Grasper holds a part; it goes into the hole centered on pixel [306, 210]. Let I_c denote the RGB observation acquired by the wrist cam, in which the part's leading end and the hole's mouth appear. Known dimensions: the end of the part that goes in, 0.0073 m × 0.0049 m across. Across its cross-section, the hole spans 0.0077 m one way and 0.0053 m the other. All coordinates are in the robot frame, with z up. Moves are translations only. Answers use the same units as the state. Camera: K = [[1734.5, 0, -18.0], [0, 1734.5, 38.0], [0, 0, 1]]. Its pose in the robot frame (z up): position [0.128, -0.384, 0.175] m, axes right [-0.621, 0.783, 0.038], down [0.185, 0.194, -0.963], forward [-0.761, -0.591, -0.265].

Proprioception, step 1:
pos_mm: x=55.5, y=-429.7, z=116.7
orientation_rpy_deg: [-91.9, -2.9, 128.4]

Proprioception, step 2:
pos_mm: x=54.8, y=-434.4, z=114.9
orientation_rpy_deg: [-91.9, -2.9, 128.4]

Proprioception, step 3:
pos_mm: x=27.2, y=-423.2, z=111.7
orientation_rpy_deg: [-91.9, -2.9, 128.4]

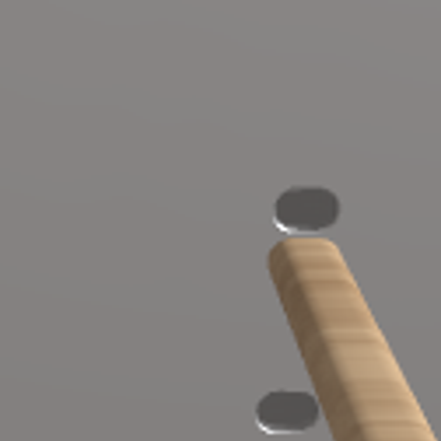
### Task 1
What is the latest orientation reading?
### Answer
[-91.9, -2.9, 128.4]
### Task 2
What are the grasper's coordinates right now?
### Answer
x=27.2, y=-423.2, z=111.7
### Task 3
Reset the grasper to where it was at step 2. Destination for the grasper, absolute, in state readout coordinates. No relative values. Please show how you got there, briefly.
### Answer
Now at x=27.2, y=-423.2, z=111.7
Move by x=27.6, y=-11.2, z=3.2
x: 27.2 + 27.6 = 54.8
y: -423.2 - 11.2 = -434.4
z: 111.7 + 3.2 = 114.9
=> x=54.8, y=-434.4, z=114.9
